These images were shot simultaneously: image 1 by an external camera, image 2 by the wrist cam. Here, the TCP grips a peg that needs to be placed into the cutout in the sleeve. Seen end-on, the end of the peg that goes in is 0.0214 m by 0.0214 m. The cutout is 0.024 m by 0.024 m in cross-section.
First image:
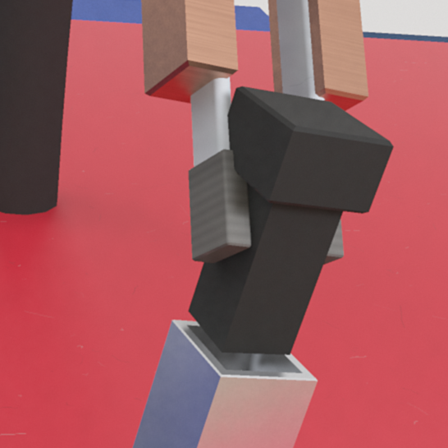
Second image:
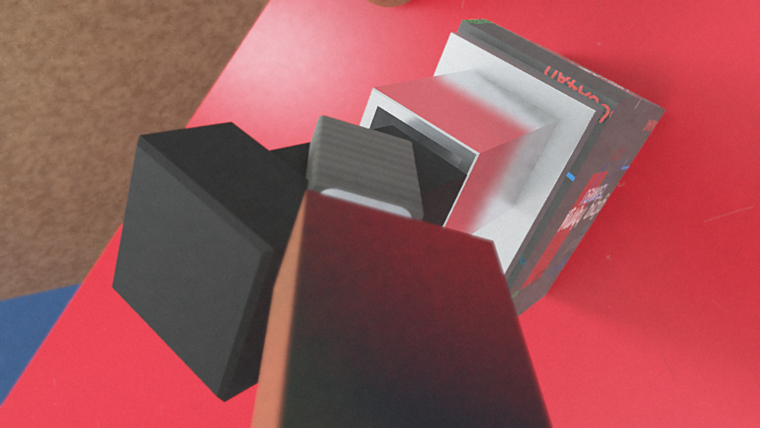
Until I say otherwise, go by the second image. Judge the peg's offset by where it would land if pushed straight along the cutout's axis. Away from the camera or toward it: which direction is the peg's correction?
Away from the camera.
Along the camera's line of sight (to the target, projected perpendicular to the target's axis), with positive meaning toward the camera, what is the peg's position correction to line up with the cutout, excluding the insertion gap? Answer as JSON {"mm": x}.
{"mm": -3.0}
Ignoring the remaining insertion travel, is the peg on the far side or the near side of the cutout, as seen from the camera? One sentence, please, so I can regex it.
It is on the near side.
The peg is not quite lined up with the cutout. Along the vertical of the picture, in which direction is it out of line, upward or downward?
Downward
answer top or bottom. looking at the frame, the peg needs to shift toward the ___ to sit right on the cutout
top
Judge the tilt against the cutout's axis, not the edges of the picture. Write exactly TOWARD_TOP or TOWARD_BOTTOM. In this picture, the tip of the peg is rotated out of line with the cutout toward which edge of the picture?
TOWARD_BOTTOM
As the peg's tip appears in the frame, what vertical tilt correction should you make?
Tip tilted up
